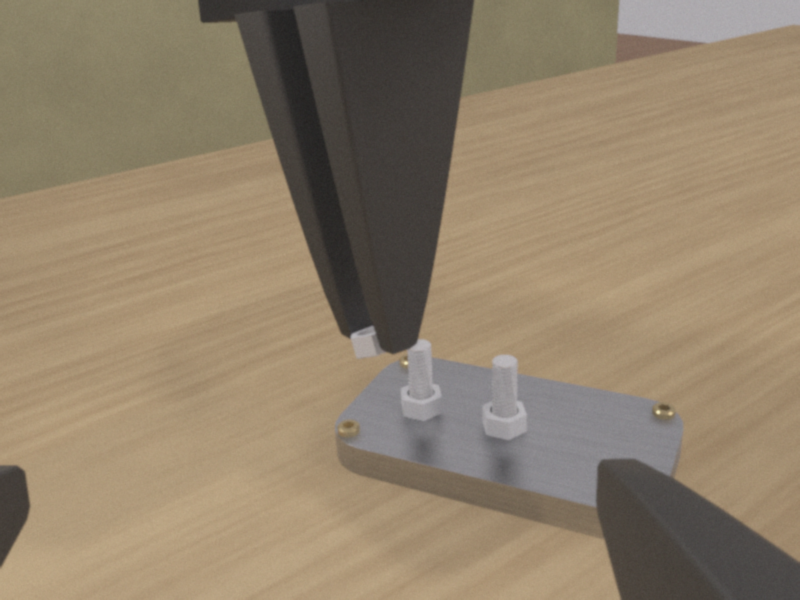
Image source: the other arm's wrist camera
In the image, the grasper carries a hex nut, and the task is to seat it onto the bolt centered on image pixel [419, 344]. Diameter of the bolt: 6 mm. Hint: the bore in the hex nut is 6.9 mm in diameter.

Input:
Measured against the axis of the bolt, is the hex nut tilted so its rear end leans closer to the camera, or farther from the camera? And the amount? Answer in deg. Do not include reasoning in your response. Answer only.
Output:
Farther, 17°

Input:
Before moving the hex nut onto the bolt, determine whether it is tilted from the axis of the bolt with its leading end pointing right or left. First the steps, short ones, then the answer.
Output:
Leading end at (376, 351)
10 mm back along its center line: (365, 310)
If it were straight, that would be at (374, 313)
The difference has a component of 9.2 px left
At about 4.36 px/mm, that's 9.2 / 4.36 = 2.1 mm
Its rear end leans asin(2.1 / 10) = 12° that way, so its leading end points right
Final answer: Right

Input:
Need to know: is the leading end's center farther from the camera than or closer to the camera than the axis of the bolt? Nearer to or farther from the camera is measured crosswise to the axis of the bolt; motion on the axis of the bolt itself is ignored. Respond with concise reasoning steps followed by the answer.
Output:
Leading end at (376, 351), bolt at (419, 344)
Gap along the axis ≈ 2.8 mm
Pushed straight on, it lands at (377, 362)
Its miss has a component of 15.4 px closer to the camera
Scale that way ≈ 2.04 px/mm
Offset = 15.4 / 2.04 = 7.5 mm
Final answer: Closer

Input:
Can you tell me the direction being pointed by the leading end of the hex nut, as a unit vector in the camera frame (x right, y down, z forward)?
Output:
[0.26, 0.95, 0.15]
